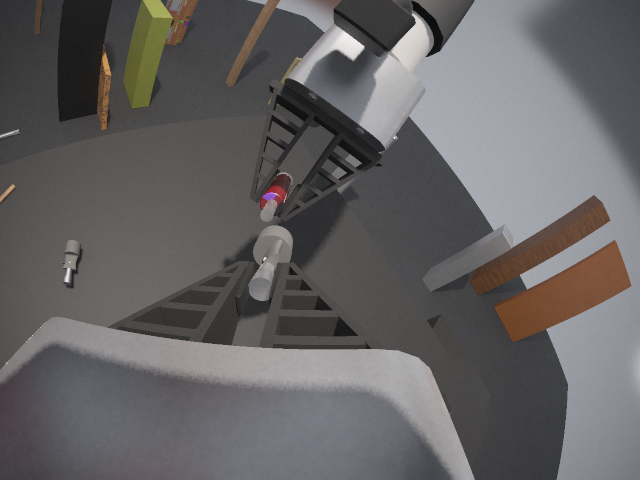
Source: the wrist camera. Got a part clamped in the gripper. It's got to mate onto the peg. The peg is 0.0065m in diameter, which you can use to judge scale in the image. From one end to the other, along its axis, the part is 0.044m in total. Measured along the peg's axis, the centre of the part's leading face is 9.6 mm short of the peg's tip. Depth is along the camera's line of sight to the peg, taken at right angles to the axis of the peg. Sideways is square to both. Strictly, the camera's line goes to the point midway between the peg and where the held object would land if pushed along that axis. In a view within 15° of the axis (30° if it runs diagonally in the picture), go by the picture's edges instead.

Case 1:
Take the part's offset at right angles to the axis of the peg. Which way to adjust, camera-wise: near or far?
Near.
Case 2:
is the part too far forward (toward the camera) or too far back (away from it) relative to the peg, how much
too far back, 8 mm
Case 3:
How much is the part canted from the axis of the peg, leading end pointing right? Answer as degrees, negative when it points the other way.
+0.4
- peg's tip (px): (266, 215)
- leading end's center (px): (275, 241)
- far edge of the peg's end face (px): (264, 221)
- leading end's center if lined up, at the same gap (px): (263, 221)
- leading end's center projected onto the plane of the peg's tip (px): (277, 234)
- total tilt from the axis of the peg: 0.5 degrees
